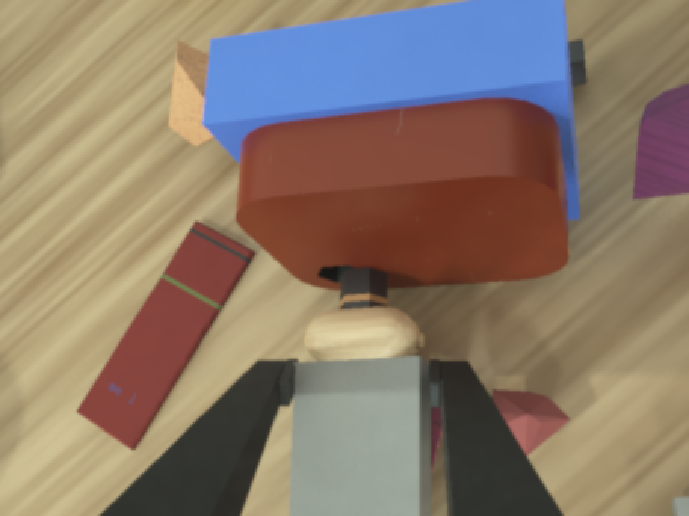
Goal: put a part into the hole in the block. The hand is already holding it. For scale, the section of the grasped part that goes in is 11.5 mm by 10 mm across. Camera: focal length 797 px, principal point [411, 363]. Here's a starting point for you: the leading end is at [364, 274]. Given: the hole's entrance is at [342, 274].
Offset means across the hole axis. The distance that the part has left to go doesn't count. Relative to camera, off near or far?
Near
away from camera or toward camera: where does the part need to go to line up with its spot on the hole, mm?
away from camera, 2 mm
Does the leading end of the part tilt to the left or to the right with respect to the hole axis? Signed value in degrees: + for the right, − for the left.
-1
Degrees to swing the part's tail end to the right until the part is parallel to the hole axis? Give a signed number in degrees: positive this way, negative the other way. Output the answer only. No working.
-1
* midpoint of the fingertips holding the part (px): [363, 369]
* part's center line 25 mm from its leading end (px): [362, 379]
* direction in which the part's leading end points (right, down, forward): [0.00, -0.98, 0.21]
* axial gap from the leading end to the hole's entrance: 0 mm
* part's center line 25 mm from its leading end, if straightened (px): [360, 378]
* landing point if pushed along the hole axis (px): [364, 272]
